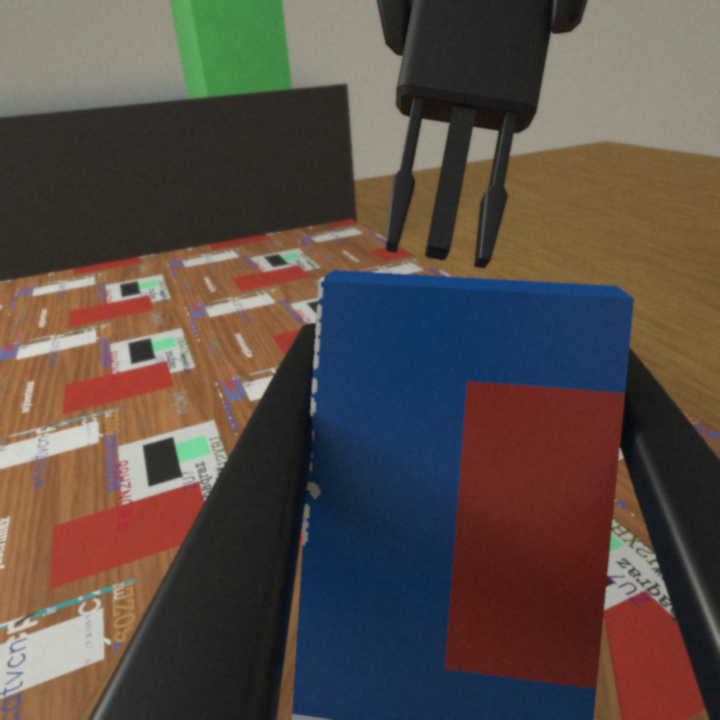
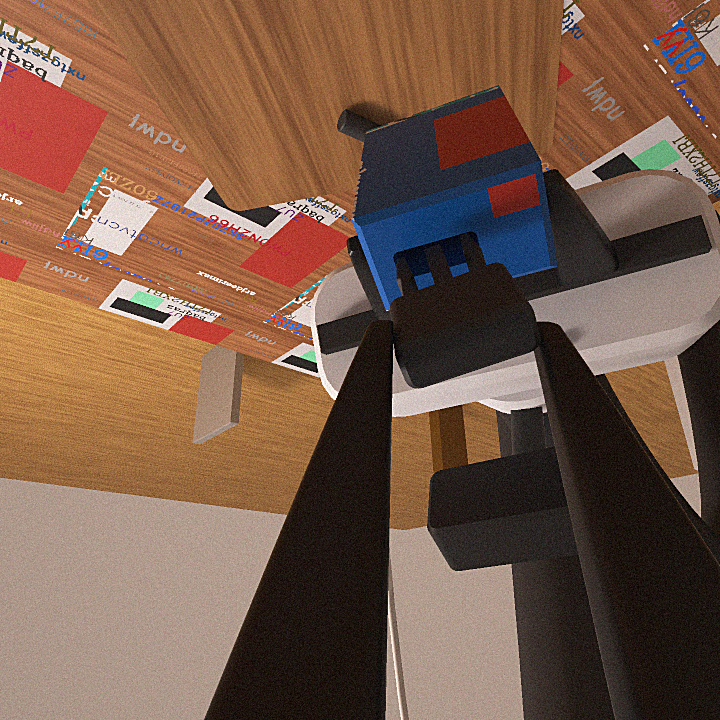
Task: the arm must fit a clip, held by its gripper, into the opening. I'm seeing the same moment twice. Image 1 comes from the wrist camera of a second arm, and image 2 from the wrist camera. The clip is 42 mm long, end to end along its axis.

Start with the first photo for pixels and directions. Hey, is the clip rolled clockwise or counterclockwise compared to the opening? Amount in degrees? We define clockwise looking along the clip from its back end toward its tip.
Counterclockwise, 3°
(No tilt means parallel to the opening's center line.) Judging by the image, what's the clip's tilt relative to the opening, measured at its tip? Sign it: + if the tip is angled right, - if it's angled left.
-6°
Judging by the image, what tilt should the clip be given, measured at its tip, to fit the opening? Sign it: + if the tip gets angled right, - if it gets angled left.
6°
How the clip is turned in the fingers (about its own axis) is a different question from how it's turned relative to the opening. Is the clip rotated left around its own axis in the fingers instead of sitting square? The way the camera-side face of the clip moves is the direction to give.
No
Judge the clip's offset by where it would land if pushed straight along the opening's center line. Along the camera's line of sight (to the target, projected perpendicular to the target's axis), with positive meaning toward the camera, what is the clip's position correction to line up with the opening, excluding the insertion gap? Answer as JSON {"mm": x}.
{"mm": 1.8}
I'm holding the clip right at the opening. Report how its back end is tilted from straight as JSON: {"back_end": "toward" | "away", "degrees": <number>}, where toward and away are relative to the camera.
{"back_end": "away", "degrees": 7}
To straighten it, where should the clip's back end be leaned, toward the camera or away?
It should be leaned toward the camera.
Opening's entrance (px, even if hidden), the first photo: [434, 281]
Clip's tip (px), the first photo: [436, 255]
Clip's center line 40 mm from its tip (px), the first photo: [482, 11]
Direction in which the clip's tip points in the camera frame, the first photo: [-0.19, 0.98, -0.05]
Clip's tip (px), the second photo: [435, 258]
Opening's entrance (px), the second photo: [436, 256]
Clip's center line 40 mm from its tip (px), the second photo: [466, 343]
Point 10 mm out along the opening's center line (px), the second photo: [439, 278]
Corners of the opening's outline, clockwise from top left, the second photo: [391, 253], [475, 229], [482, 258], [400, 280]
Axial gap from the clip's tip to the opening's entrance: 4.2 mm
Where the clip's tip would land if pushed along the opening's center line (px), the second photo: [434, 249]
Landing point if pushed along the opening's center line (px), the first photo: [434, 282]
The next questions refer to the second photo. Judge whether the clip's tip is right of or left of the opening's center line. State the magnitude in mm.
Left, 0.3 mm
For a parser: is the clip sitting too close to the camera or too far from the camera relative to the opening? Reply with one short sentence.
It is too close to the camera.
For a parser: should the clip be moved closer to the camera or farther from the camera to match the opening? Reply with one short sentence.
It should be moved farther from the camera.
